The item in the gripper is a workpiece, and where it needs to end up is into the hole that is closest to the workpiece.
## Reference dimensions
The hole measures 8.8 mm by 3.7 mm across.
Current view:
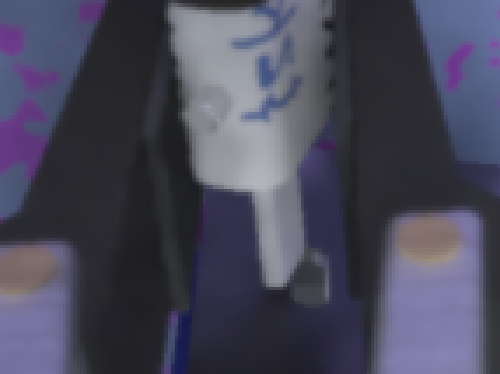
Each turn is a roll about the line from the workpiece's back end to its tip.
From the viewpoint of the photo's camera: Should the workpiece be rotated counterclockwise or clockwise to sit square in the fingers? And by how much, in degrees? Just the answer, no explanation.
Counterclockwise, 21 deg
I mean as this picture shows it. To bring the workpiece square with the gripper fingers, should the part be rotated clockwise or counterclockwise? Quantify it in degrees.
Counterclockwise, 21 deg
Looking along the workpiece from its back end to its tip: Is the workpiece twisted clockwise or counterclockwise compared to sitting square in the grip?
Clockwise
